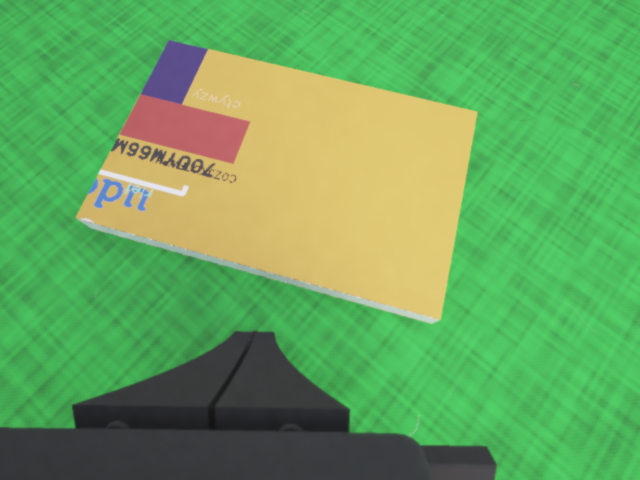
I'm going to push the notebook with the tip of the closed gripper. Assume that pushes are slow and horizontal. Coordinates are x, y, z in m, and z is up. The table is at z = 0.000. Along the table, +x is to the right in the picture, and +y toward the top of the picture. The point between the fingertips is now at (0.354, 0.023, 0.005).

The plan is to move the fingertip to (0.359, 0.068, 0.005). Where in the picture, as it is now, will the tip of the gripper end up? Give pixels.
(274, 220)

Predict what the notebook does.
It slides along with almost no turn.

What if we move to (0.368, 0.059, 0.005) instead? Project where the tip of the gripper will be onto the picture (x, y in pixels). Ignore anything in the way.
(296, 241)

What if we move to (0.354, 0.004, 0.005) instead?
(252, 395)
